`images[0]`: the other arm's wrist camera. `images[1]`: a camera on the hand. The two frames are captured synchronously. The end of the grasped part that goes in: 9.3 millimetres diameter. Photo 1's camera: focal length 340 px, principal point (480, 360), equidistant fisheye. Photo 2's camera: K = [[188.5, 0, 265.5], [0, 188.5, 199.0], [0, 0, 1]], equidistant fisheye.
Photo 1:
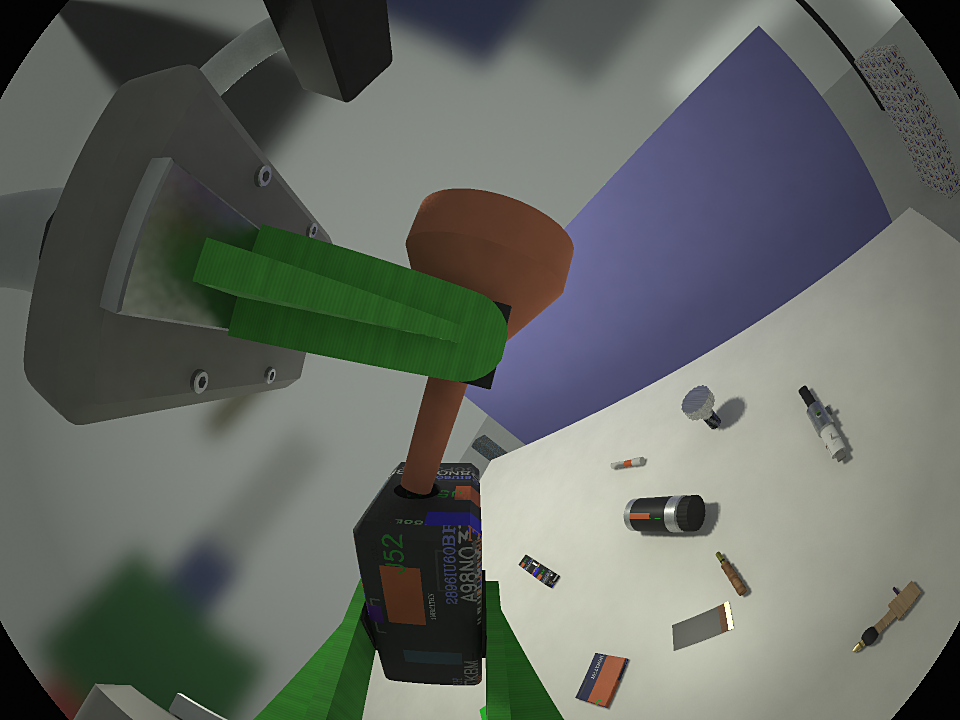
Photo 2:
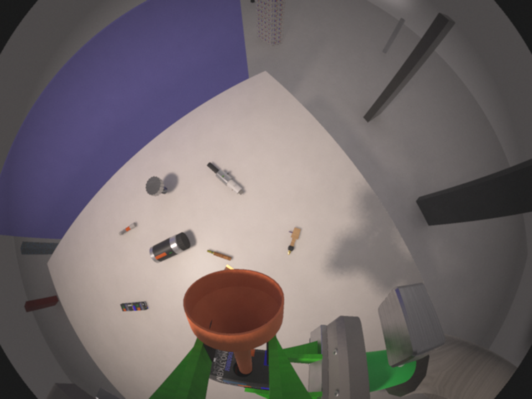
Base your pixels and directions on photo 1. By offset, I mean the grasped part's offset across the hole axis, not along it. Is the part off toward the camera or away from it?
toward

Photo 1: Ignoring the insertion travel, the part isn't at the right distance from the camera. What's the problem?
It's too close to the camera.

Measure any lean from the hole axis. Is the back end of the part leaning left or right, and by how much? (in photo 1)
Right, 18°

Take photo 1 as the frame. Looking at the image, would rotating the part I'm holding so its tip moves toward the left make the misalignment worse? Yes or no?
Yes

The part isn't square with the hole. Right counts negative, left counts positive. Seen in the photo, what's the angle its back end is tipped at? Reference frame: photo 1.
-18°
